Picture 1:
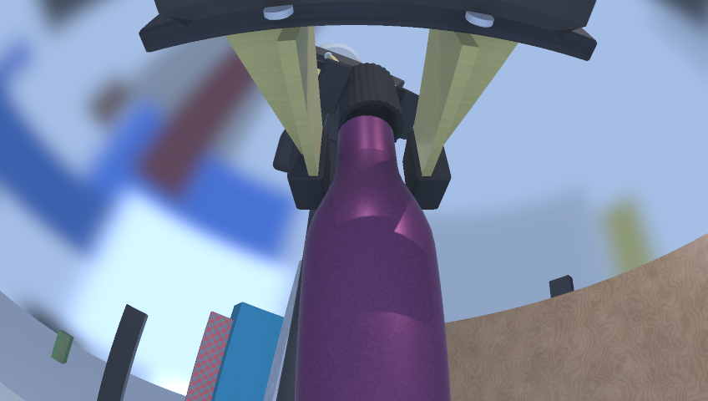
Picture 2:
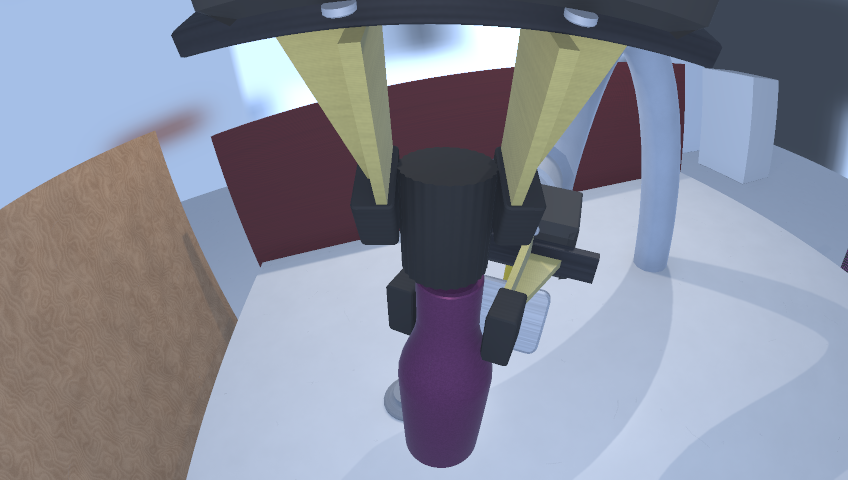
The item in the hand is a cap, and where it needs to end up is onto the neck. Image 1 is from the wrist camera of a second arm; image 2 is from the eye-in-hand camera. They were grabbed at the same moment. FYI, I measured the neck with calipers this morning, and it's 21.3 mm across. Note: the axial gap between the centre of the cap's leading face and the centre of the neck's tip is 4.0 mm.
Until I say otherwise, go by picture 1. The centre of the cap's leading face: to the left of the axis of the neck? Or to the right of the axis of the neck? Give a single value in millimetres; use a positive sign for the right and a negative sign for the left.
2
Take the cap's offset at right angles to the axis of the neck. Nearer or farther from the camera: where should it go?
farther
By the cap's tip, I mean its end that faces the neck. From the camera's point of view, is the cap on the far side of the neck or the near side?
The near side
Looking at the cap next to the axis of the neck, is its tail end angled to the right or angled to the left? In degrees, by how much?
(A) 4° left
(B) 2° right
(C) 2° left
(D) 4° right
C
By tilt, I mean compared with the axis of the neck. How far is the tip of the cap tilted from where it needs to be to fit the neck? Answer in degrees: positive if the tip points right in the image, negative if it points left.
+2°
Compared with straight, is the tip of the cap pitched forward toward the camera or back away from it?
The tip is pitched forward toward the camera.
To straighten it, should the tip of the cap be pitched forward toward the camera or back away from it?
The tip should be pitched back away from the camera.
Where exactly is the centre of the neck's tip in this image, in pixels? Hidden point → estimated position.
(365, 136)
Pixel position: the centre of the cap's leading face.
(371, 127)
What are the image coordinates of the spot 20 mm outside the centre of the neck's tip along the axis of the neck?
(364, 105)
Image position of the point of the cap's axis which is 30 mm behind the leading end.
(367, 88)
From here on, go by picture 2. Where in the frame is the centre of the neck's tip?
(450, 275)
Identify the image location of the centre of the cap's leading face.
(444, 260)
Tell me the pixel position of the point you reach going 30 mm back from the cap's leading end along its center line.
(447, 169)
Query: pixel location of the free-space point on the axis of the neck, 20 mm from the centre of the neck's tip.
(452, 217)
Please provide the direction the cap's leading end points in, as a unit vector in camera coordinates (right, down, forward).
[0.01, 0.82, 0.57]
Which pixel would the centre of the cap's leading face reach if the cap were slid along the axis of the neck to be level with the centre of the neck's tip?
(444, 271)
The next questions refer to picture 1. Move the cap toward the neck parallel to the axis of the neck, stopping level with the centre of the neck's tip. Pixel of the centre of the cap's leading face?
(372, 134)
